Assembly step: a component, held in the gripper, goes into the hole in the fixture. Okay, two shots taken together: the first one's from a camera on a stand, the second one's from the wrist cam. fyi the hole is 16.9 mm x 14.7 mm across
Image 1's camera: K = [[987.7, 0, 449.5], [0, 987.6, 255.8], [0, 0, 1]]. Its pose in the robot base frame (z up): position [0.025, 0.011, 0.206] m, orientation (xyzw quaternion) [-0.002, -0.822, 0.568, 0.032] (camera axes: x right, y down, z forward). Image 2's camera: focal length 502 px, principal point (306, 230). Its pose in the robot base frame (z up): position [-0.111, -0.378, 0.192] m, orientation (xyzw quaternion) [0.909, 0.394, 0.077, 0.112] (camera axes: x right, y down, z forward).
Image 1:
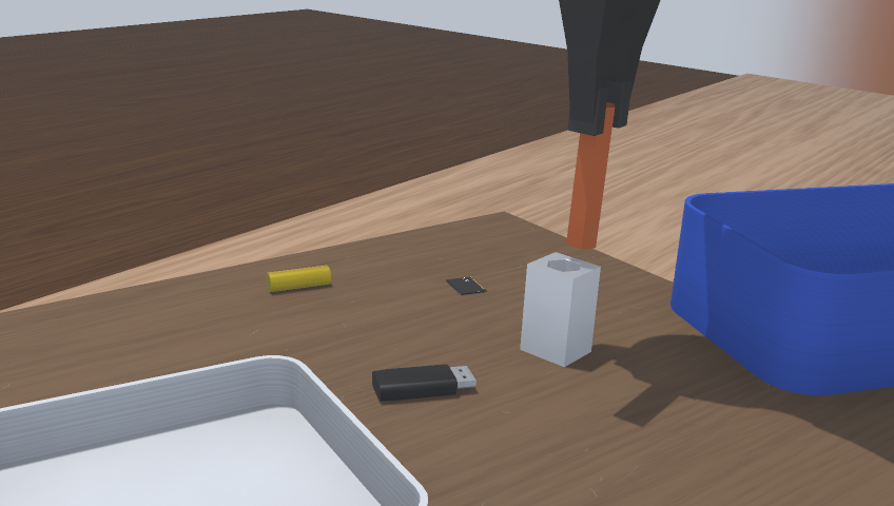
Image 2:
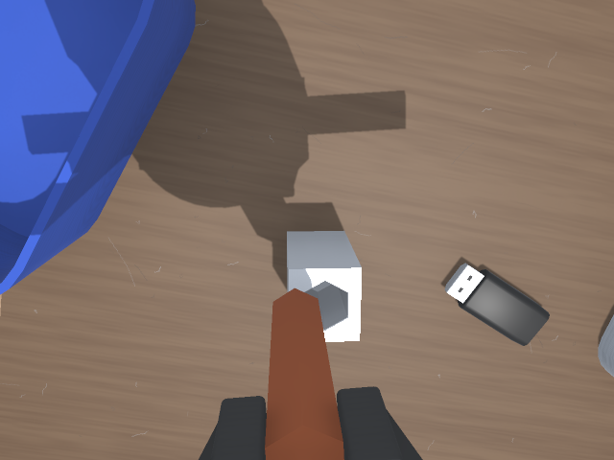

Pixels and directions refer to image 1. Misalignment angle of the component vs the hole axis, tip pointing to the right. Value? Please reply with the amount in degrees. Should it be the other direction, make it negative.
-1
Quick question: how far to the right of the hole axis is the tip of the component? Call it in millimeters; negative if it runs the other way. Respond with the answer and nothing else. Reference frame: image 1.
6.8
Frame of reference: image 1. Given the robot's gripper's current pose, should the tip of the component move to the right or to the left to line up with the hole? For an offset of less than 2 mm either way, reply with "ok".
Left
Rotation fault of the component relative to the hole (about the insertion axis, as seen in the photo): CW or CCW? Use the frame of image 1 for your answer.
CCW
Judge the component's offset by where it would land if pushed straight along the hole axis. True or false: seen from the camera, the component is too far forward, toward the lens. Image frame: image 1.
False
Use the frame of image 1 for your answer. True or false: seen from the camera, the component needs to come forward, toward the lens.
True
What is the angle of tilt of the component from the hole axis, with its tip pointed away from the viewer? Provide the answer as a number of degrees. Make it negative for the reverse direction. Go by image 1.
0
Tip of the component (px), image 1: (581, 243)
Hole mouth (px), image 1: (564, 265)
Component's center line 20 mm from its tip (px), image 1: (586, 202)
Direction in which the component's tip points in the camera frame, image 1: [-0.07, 0.93, 0.36]
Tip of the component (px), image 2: (296, 312)
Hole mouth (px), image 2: (325, 306)
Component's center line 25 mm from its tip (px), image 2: (298, 352)
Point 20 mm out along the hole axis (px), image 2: (331, 335)
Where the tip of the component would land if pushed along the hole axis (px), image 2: (295, 300)
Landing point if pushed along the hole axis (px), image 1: (579, 261)
